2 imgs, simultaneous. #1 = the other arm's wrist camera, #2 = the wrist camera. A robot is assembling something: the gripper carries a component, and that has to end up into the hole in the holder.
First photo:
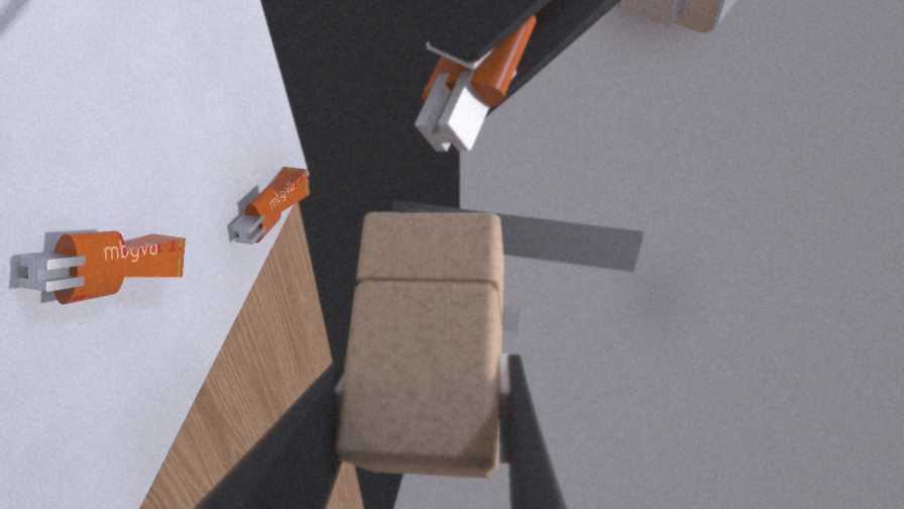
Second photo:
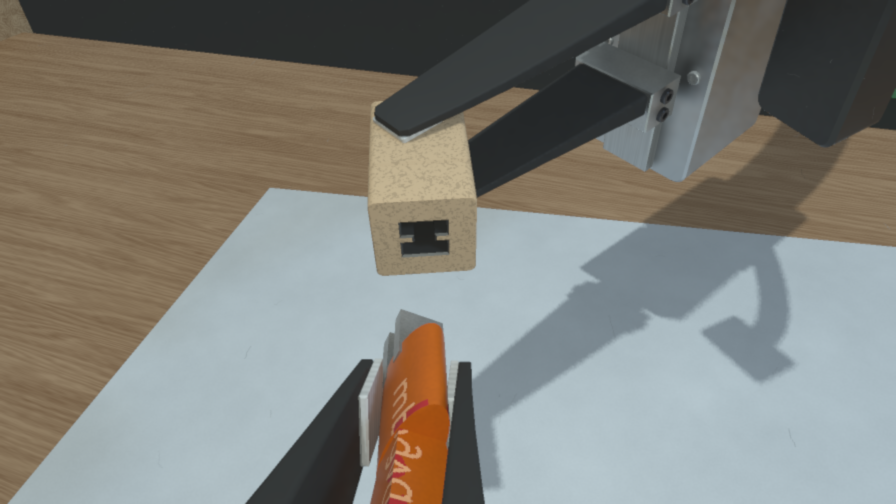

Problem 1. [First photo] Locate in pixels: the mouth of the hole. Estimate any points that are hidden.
[439, 240]
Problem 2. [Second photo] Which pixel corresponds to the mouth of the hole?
[424, 239]
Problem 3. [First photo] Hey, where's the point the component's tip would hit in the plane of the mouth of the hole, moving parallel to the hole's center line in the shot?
[433, 247]
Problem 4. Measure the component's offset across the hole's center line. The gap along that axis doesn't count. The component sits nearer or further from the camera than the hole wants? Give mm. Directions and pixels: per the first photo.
Further, 4.1 mm.
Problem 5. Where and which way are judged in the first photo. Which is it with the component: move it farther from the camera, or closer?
Move it closer to the camera, 4.1 mm.
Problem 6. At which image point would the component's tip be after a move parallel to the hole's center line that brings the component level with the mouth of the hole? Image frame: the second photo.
[409, 244]
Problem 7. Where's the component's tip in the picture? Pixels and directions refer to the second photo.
[413, 332]
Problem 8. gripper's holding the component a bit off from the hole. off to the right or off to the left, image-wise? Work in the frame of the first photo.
to the left
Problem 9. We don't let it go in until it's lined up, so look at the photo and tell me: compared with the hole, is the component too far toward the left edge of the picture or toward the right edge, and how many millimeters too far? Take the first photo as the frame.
Toward the left edge, 1.1 mm
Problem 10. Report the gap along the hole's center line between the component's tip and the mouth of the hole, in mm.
28.0
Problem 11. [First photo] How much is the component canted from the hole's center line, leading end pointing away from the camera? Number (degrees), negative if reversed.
2
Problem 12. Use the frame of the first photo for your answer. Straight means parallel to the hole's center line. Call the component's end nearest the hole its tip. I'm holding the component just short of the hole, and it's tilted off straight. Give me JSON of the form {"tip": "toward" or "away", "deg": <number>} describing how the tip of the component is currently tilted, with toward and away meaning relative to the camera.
{"tip": "away", "deg": 2}
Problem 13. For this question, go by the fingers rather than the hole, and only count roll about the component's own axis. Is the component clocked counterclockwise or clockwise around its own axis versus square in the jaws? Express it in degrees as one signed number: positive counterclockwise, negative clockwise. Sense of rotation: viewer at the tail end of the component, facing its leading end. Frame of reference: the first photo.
-24
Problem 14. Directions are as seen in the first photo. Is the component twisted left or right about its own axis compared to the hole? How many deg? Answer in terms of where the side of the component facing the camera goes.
26 degrees left
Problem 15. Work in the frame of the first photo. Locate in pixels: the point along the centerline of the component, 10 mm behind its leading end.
[457, 104]
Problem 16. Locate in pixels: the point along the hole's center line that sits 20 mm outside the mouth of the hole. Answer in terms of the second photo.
[428, 299]
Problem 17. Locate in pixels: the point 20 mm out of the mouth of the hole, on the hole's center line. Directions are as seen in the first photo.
[445, 158]
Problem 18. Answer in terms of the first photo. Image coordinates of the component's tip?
[442, 138]
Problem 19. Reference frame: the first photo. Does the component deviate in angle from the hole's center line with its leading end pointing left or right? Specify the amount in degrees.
18 degrees left
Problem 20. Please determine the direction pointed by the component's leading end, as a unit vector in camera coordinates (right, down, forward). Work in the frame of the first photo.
[-0.36, 0.86, -0.35]
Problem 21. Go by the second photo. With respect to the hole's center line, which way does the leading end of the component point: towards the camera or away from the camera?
away
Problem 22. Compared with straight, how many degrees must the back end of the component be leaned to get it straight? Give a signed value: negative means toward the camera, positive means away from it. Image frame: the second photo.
+18°
